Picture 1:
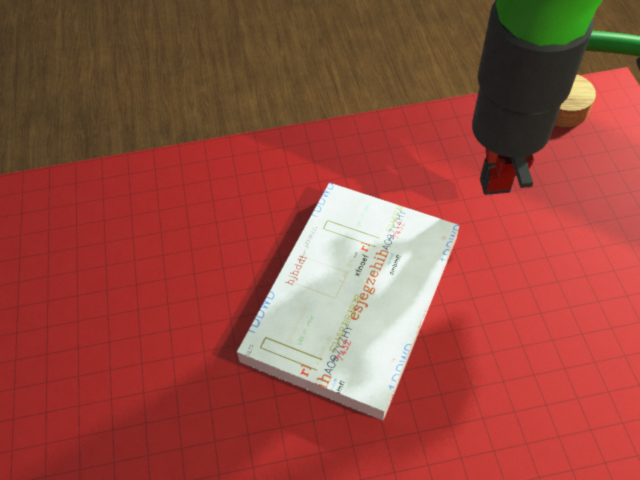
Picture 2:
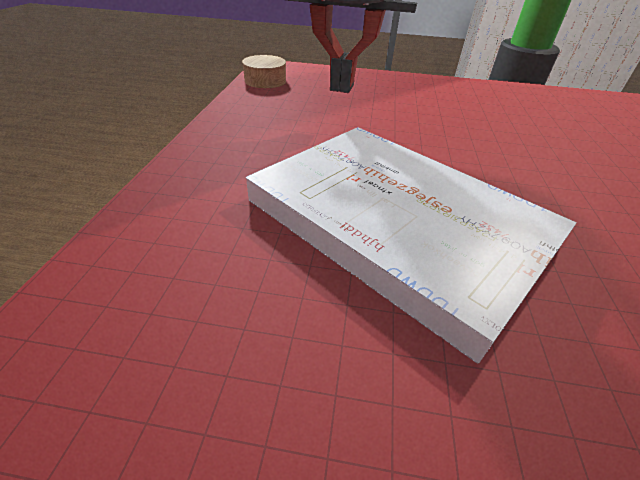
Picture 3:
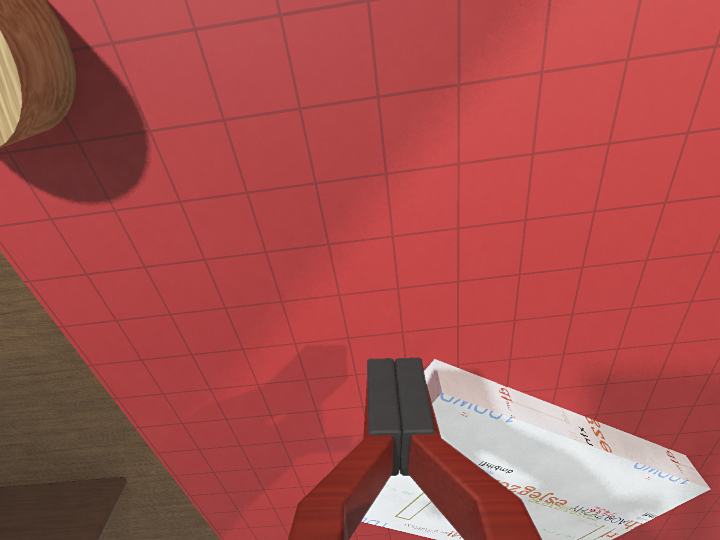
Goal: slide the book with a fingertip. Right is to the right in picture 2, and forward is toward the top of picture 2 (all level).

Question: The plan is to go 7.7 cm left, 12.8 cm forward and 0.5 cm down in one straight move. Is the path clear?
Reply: Yes
